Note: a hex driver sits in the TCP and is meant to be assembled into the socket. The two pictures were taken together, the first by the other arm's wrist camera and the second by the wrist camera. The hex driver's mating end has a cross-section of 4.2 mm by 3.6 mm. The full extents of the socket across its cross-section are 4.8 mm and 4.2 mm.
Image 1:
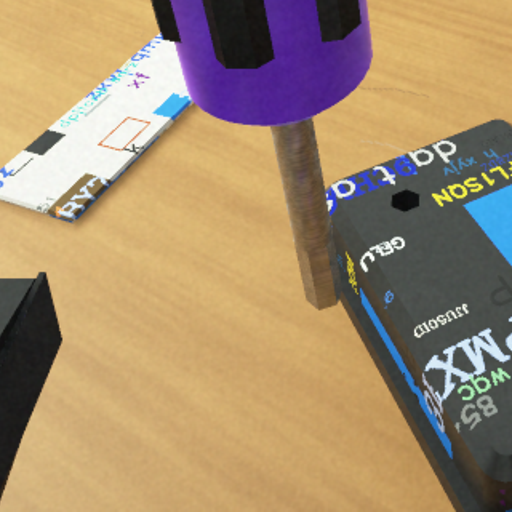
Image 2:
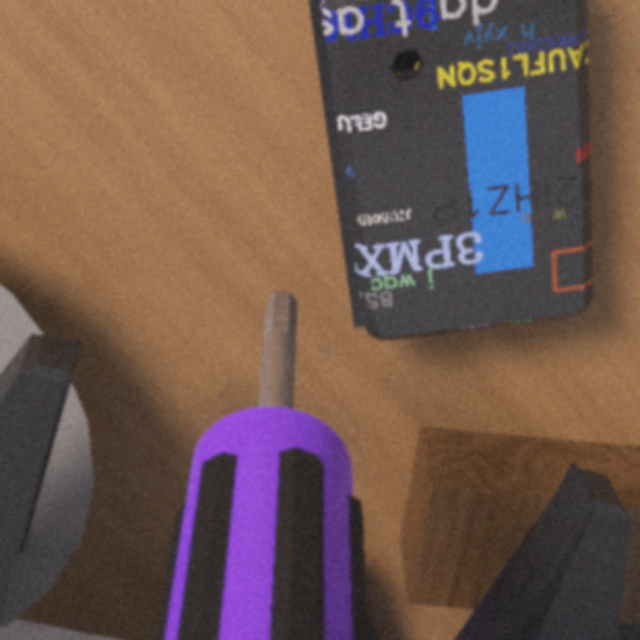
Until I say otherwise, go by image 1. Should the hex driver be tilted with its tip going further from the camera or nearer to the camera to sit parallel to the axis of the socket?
nearer
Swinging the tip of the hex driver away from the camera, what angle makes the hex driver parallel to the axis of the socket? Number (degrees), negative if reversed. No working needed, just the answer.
-5
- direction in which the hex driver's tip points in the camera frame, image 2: [0.06, -0.52, 0.85]
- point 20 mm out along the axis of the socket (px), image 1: (394, 93)
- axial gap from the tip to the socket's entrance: 16.3 mm
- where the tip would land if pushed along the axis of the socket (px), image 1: (340, 391)
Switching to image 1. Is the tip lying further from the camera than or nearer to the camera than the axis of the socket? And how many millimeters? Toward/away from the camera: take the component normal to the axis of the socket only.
nearer, 30.5 mm
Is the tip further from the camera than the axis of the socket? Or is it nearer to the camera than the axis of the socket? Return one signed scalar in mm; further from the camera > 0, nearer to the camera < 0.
-30.5
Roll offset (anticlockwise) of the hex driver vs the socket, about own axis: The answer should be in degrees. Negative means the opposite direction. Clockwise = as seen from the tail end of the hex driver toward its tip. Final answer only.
-9
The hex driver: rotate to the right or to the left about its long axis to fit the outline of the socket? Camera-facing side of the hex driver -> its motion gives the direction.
right
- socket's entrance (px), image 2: (407, 65)
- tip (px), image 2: (282, 301)
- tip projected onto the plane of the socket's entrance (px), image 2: (283, 250)
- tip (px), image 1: (324, 296)
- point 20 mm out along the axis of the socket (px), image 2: (424, 110)
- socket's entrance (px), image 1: (405, 200)
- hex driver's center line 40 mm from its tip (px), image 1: (269, 9)
